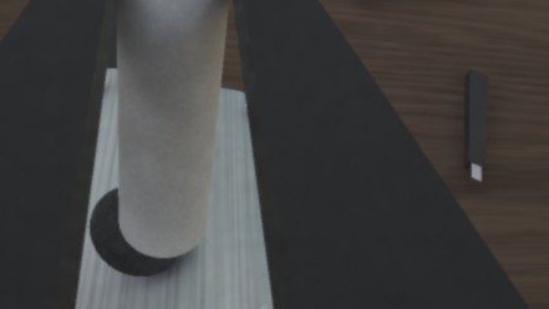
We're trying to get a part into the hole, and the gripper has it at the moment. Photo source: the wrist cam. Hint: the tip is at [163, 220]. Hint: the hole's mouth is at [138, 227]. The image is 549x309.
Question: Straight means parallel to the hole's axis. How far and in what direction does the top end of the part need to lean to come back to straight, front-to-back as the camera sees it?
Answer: 2° toward the camera
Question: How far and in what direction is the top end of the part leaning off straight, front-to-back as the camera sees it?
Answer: 2° away from the camera
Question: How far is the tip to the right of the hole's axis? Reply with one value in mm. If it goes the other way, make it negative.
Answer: +4.2
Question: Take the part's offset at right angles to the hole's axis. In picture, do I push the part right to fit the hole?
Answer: No
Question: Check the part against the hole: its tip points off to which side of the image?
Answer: Right
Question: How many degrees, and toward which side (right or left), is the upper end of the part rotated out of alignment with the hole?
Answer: 10° to the left
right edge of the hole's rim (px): [185, 243]
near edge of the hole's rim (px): [124, 273]
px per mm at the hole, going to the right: 5.0
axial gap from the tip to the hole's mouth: 3.5 mm
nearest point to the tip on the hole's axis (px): [141, 217]
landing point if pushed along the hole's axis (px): [159, 230]
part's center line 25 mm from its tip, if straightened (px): [189, 138]
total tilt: 10 degrees
